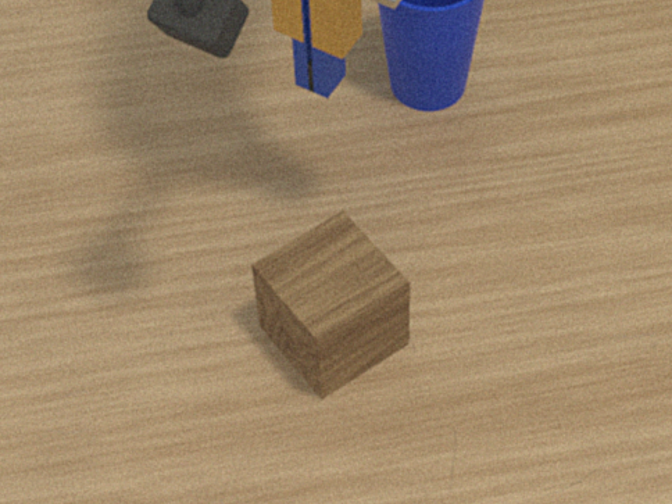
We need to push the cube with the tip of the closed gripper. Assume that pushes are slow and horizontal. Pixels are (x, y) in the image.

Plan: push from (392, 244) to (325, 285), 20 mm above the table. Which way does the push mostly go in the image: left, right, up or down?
left

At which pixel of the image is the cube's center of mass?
(332, 305)

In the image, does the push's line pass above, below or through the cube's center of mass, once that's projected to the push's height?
Above it

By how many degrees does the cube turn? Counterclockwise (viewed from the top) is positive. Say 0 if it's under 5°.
28
